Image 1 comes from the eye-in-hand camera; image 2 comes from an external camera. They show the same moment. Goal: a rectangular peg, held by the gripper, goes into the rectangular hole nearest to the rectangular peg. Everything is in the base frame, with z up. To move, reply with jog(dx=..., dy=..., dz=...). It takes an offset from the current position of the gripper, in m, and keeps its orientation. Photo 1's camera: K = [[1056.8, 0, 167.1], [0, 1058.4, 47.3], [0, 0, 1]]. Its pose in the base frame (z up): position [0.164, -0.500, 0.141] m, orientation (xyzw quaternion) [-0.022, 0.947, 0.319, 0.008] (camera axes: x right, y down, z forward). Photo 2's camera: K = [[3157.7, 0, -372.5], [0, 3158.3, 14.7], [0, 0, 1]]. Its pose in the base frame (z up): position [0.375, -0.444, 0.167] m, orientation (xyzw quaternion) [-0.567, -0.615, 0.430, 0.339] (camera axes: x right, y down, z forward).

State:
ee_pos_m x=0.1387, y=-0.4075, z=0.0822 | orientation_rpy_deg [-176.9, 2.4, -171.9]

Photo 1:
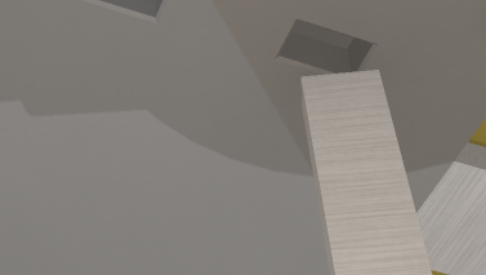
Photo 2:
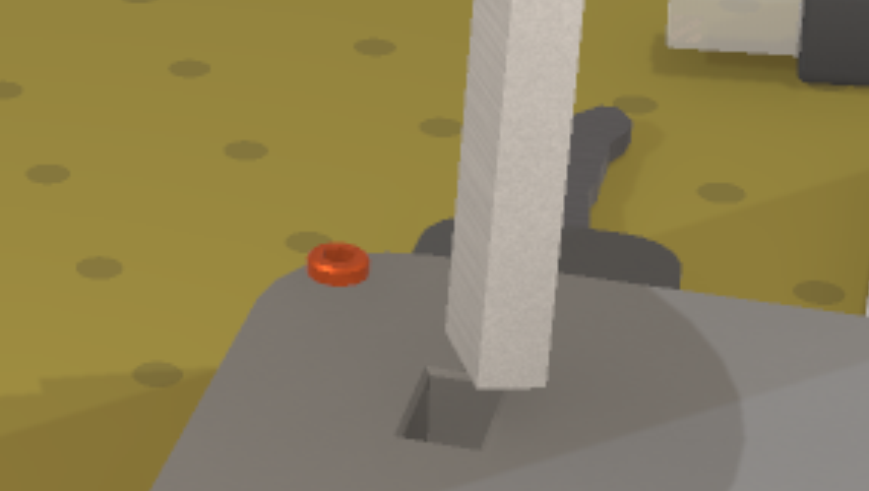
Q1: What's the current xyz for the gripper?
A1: x=0.1387, y=-0.4075, z=0.0822

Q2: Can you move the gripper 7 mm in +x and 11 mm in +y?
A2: jog(dx=0.0070, dy=0.0110, dz=0.0000)

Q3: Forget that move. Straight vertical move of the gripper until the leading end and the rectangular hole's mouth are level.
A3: jog(dx=0.0000, dy=0.0000, dz=-0.0035)
